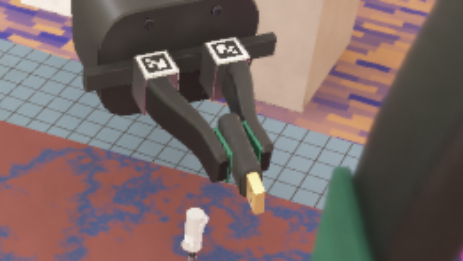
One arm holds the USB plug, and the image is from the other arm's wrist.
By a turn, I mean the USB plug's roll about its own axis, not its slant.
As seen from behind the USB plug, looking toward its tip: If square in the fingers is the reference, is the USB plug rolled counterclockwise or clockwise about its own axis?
Clockwise
